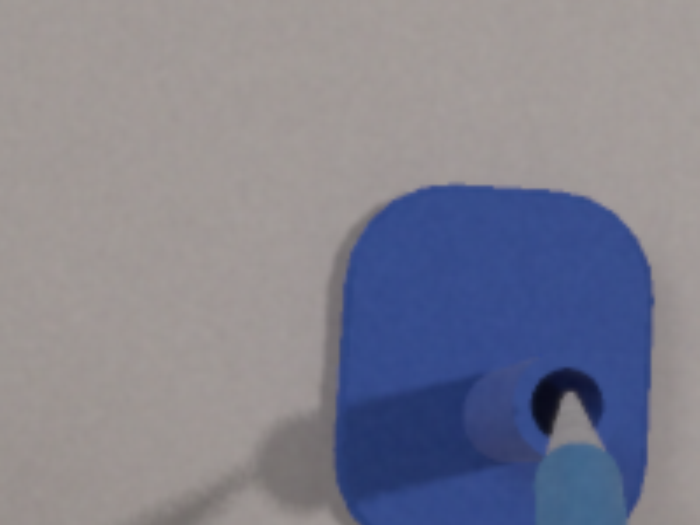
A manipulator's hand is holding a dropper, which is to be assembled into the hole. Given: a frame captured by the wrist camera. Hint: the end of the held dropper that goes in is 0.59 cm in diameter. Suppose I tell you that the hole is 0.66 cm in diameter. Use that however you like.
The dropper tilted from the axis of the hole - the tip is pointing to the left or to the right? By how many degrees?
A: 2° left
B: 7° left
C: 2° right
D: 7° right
D
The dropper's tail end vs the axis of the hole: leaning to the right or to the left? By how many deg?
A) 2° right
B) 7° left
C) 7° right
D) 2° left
B
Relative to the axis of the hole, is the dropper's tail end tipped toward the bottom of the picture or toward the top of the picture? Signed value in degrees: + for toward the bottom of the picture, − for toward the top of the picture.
17
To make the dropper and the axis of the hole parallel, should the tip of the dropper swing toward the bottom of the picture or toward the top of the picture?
down
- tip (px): (570, 398)
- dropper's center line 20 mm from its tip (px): (576, 466)
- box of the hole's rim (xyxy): [530, 368, 603, 442]
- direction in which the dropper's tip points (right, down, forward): [-0.05, -0.13, 0.99]
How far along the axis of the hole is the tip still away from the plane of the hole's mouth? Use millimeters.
Unclear from nearly end-on: probably 0 to 20 mm. A look from the side would settle it.
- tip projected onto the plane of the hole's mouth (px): (555, 401)
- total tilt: 18°
